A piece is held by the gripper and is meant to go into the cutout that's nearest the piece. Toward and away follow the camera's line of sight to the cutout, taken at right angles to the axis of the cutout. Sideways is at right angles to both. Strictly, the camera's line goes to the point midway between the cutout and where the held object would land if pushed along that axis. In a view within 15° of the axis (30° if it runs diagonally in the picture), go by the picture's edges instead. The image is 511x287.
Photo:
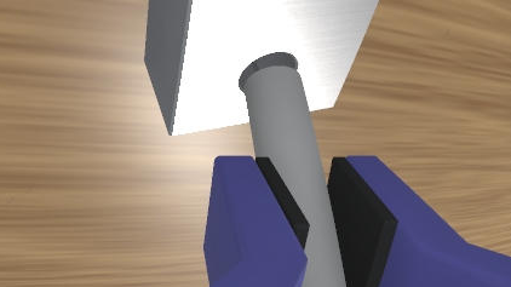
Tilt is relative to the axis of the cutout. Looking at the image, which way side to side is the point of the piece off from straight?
Right

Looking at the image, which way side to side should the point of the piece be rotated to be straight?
Left
